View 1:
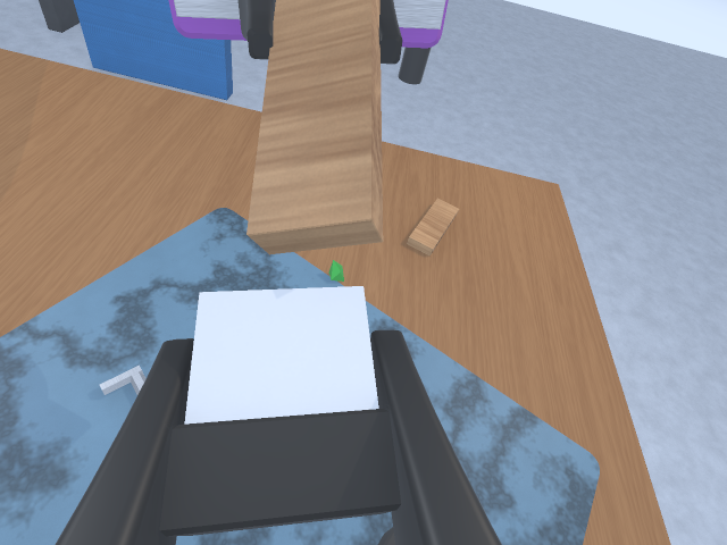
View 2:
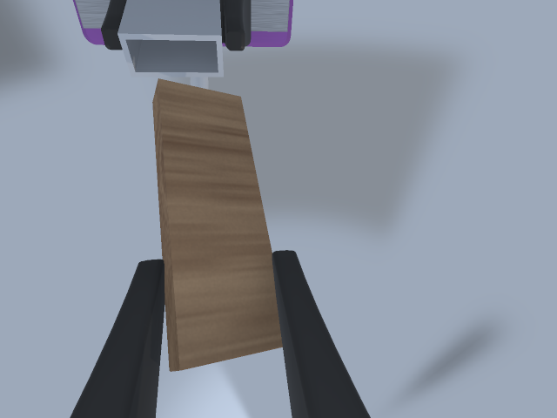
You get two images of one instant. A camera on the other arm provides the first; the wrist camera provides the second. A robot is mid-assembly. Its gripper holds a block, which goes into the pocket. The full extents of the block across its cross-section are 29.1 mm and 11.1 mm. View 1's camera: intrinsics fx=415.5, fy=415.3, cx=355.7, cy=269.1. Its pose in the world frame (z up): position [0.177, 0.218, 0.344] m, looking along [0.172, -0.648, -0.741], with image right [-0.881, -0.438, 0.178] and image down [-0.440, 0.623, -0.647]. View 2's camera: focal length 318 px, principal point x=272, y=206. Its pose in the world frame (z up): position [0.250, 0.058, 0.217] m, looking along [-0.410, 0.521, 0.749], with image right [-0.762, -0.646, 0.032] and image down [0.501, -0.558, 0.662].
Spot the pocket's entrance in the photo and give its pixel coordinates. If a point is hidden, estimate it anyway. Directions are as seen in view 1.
x=285, y=306
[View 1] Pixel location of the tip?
x=315, y=239
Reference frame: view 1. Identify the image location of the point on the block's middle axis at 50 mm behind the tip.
x=324, y=75
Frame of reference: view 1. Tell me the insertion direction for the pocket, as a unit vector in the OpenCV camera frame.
[0.10, 0.85, -0.52]
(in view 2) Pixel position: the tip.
x=197, y=98
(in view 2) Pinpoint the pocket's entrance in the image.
x=174, y=57
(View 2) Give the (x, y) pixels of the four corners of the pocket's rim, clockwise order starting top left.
x=125, y=39, x=216, y=41, x=218, y=72, x=135, y=72
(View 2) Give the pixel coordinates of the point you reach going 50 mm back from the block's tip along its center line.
x=215, y=228
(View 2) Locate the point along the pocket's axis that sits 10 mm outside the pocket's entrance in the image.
x=173, y=73
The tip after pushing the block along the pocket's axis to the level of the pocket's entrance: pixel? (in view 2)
x=198, y=77
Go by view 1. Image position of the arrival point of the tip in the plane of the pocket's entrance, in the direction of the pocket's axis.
x=318, y=287
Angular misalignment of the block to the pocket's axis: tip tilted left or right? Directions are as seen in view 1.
Left
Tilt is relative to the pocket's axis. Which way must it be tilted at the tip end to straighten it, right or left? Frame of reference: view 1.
right
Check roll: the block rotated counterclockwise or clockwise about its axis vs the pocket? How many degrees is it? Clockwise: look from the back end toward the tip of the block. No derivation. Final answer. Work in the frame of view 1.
Clockwise, 22°
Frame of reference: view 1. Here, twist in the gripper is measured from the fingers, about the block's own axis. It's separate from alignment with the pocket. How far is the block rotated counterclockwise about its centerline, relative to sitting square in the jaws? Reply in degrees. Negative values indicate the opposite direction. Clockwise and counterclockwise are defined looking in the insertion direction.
-22
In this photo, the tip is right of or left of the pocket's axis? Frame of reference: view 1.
Right
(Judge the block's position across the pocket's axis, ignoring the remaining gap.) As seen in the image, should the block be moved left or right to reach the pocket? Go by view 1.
Left
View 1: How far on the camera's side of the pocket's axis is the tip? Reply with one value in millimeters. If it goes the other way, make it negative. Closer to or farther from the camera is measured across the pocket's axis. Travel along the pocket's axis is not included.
7.9
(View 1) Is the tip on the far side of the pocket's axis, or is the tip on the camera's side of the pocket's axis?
Camera's side
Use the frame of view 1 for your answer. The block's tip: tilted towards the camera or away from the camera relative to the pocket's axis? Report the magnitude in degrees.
Away, 10°
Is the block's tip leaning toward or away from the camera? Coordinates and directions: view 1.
It's leaning away from the camera.
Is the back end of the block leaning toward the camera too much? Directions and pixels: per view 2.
No
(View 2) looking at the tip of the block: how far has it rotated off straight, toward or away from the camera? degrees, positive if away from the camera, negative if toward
-9°
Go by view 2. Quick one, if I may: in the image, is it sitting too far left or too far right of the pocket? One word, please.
right
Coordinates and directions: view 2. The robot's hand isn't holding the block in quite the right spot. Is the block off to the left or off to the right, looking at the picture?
It's off to the right.
